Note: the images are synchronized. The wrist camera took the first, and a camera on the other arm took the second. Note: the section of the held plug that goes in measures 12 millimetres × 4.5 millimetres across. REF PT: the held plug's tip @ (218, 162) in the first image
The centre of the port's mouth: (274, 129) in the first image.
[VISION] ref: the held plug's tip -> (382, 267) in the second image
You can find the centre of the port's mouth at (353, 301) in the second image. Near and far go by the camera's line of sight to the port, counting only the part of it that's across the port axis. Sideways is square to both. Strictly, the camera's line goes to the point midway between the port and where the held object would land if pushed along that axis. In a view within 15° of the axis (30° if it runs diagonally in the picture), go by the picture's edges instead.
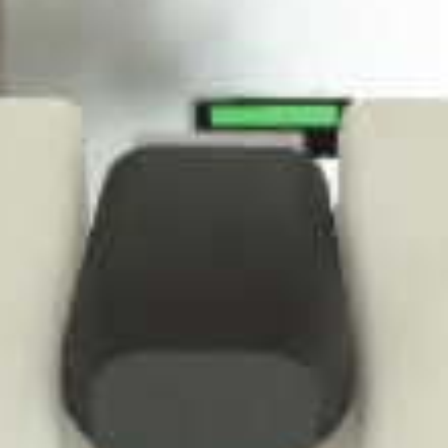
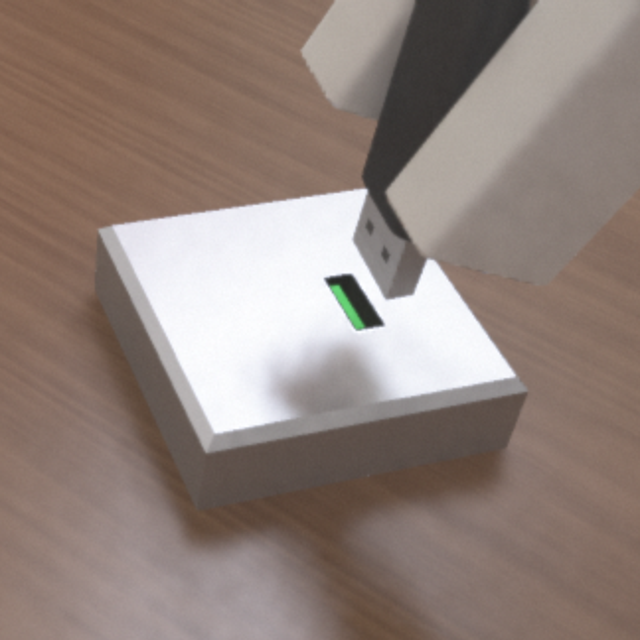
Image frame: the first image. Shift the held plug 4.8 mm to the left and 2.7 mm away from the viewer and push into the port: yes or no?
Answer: No. That move goes the wrong way. Tilt the held plug's tail end 6 deg to the right and 3 deg away from the viewer, pivoting on its leading end. Shift the held plug 4.8 mm to the right and 2.7 mm away from the viewer. Then guide it straight in.

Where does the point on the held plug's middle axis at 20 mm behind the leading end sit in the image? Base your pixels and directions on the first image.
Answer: (214, 241)

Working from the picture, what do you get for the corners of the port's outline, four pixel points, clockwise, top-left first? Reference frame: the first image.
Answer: (194, 99), (355, 97), (353, 158), (194, 161)

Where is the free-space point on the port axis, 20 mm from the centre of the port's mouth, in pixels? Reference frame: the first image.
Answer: (314, 199)

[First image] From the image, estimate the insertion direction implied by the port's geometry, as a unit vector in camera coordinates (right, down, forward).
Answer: [-0.10, -0.32, 0.94]

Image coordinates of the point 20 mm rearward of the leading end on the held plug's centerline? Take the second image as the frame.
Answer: (420, 157)

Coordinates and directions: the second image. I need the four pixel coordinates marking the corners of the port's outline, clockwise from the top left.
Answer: (322, 277), (351, 272), (386, 326), (355, 331)

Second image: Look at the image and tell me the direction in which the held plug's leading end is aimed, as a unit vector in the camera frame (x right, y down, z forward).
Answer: [-0.11, 0.55, 0.83]

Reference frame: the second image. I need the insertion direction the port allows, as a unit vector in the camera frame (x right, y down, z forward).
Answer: [-0.07, 0.65, 0.76]

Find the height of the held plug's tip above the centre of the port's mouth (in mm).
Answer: 10.7

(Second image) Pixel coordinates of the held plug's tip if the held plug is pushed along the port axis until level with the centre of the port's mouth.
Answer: (367, 326)

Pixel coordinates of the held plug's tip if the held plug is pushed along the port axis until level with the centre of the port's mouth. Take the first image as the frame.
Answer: (203, 126)

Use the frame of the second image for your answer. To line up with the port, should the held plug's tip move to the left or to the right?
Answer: left

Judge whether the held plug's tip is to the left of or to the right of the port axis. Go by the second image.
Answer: right
